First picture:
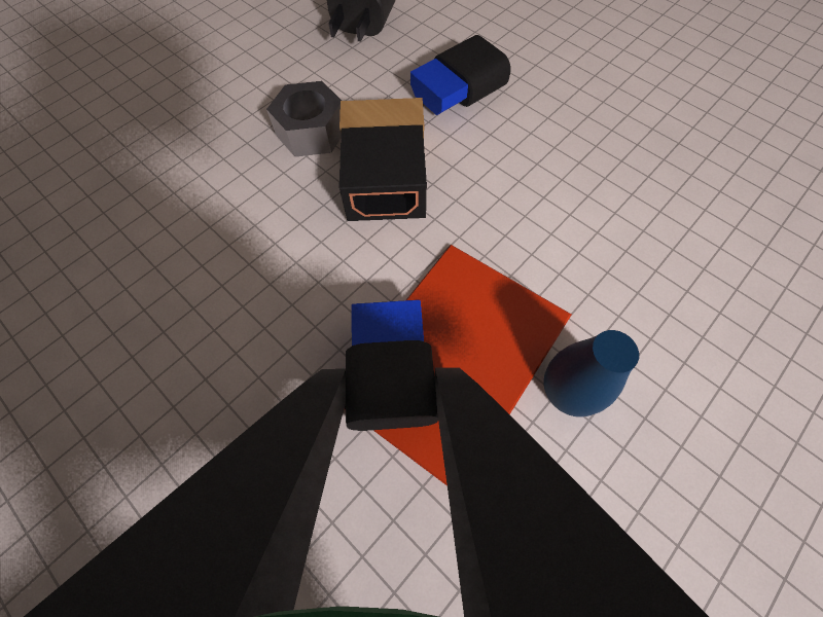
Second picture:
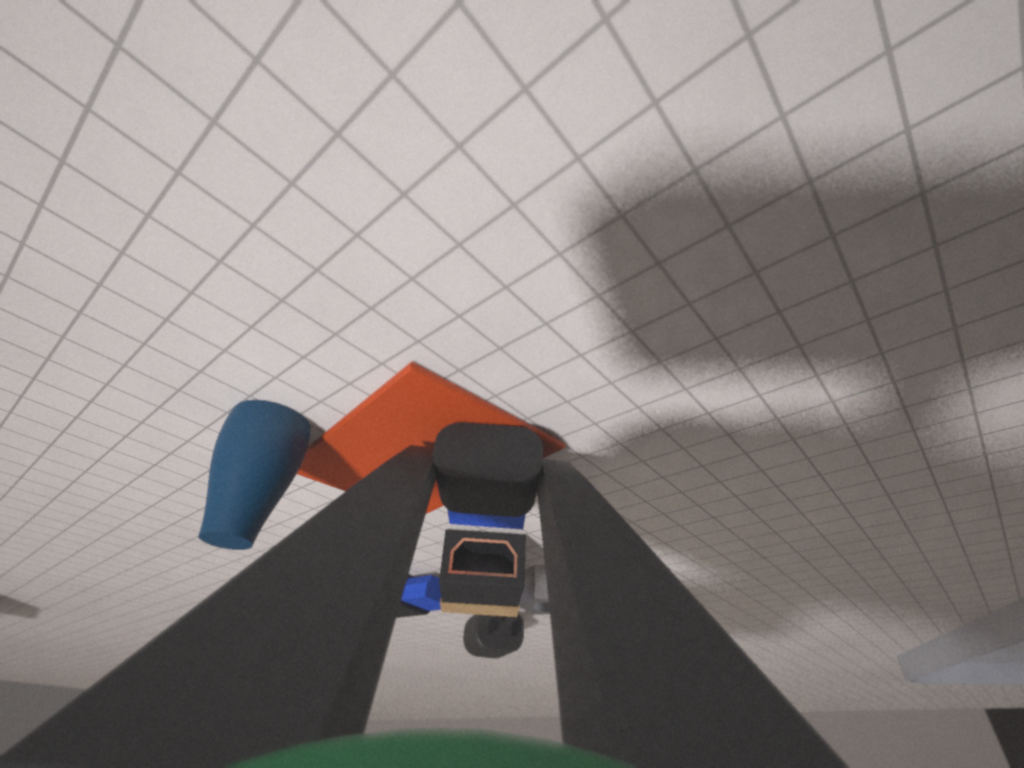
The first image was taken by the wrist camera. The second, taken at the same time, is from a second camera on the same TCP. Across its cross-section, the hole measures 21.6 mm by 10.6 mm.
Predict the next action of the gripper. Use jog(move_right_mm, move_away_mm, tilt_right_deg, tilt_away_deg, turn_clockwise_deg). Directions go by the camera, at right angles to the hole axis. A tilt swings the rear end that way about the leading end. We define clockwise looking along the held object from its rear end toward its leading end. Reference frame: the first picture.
jog(0.0, 0.0, -2, 1, -1)
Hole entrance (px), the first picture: (384, 204)
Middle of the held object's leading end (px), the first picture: (386, 308)
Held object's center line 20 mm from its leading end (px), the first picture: (389, 369)
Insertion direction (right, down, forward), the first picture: [-0.04, -0.90, 0.43]
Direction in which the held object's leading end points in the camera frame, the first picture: [-0.07, -0.89, 0.44]
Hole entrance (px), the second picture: (483, 556)
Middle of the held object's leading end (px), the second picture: (488, 510)
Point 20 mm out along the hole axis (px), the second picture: (485, 536)
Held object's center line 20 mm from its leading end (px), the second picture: (488, 480)
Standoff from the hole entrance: 40.8 mm
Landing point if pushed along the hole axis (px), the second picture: (483, 557)
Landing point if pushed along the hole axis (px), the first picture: (384, 204)
